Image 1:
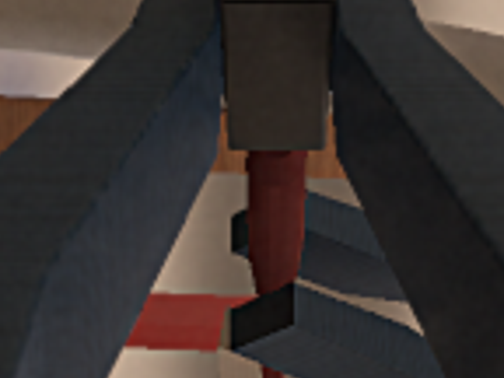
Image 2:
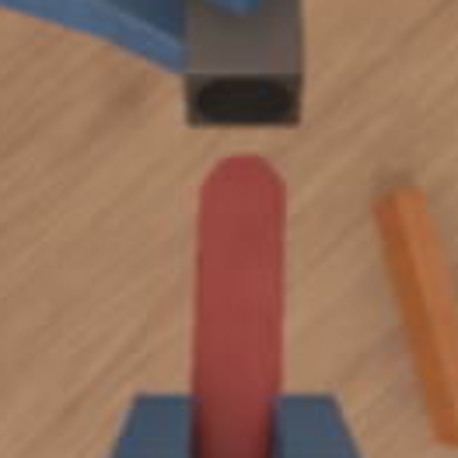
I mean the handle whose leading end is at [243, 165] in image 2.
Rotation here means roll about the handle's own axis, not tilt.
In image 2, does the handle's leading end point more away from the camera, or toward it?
away

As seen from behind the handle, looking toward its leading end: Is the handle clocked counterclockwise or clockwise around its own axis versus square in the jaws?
counterclockwise
